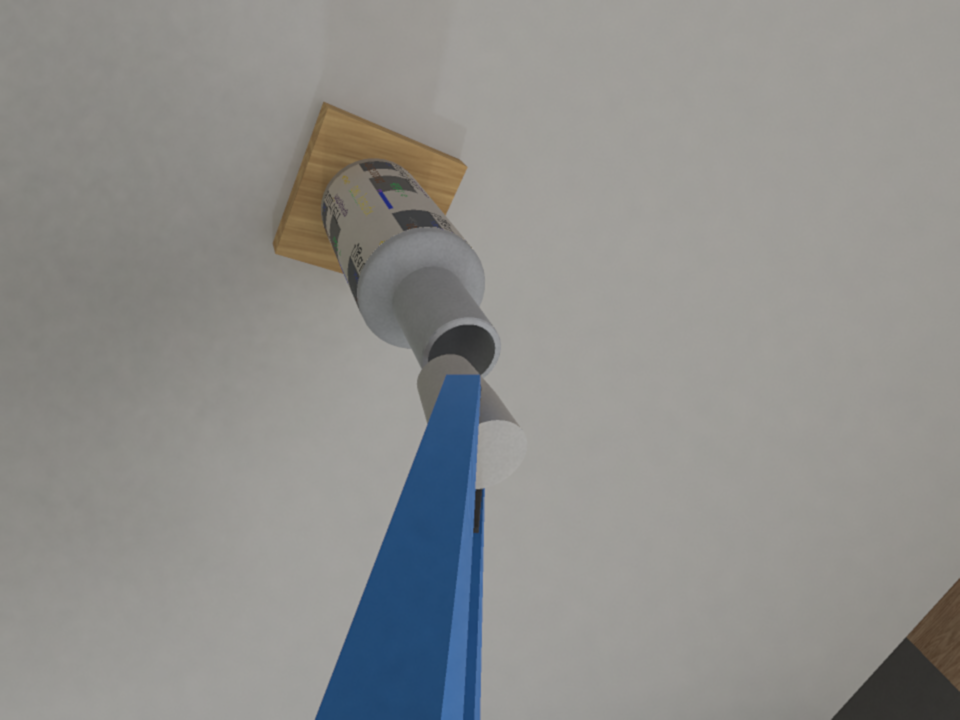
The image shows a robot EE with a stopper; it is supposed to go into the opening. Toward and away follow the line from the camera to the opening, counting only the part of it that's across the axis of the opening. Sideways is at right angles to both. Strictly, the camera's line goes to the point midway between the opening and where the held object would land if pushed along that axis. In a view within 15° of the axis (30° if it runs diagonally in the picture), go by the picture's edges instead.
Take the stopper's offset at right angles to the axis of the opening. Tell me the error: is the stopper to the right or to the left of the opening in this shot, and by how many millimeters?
To the left, 7.2 millimeters

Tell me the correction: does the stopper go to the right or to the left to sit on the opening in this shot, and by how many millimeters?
To the right, 7.2 millimeters

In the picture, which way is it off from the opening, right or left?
left
